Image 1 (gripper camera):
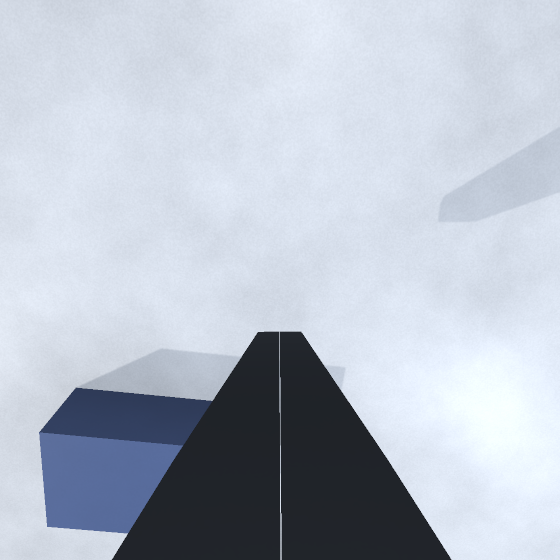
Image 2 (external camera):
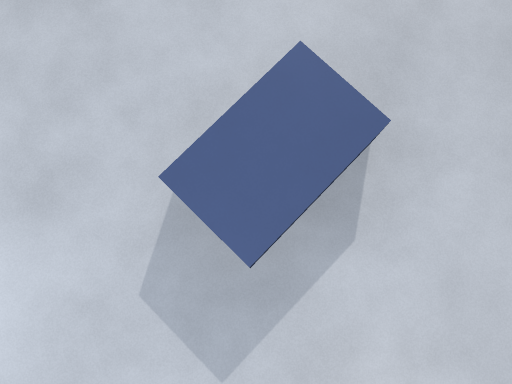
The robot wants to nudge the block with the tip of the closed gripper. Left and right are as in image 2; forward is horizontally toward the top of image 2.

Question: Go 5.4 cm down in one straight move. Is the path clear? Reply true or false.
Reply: false
